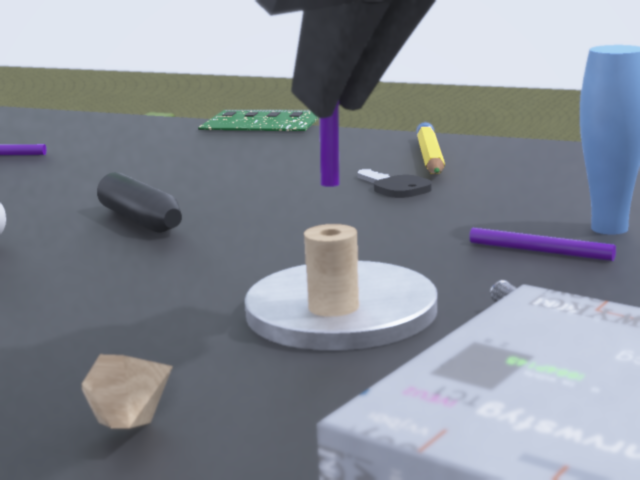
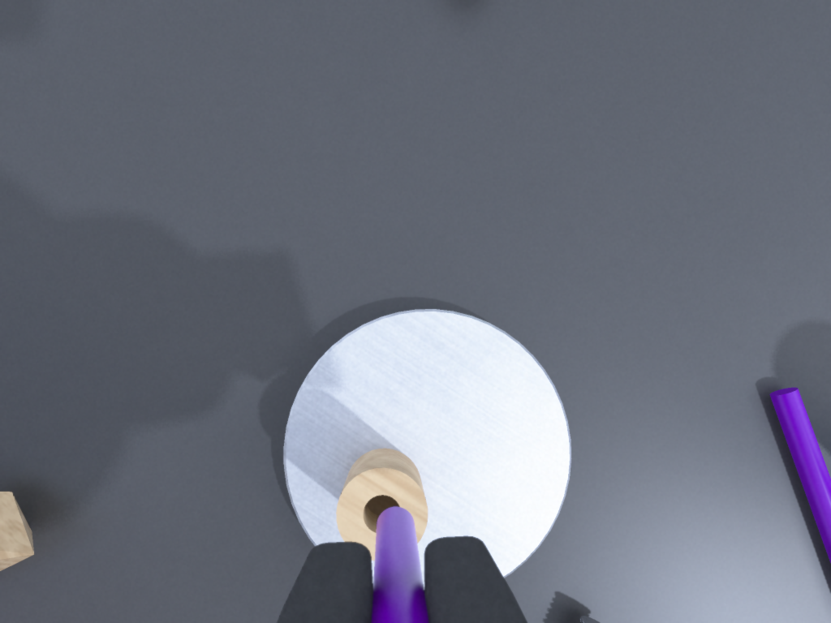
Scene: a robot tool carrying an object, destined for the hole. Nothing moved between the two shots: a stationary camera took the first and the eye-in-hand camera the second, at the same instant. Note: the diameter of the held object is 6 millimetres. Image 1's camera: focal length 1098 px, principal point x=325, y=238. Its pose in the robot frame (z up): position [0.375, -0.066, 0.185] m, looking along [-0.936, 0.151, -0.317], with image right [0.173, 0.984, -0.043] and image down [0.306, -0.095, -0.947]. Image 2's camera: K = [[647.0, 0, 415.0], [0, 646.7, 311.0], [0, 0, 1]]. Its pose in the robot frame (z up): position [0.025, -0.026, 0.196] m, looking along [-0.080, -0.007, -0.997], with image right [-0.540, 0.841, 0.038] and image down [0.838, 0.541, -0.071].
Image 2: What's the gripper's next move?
Swing the object's rear end 2° toward the top of the picture, pivoting on its tip. Shift the object 2 mm left and 2 mm toward the bottom of the picture. Then push it straight in.
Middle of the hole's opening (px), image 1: x=330, y=232
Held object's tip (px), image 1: x=329, y=184
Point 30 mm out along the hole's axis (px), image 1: x=326, y=139
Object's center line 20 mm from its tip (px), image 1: x=329, y=122
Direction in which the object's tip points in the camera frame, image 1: [0.01, 0.94, 0.34]
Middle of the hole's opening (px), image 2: x=382, y=514
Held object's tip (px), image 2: x=395, y=525
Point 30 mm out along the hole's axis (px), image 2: x=379, y=568
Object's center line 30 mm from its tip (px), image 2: x=399, y=605
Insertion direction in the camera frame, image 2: [-0.04, 0.07, 1.00]
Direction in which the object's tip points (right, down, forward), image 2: [-0.04, 0.03, 1.00]
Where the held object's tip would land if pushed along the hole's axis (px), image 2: x=395, y=504
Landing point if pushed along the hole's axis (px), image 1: x=331, y=229
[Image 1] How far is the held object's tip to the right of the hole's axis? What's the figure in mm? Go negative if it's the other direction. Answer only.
1
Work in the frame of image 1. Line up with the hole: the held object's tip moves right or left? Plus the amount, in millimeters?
Left, 1 mm
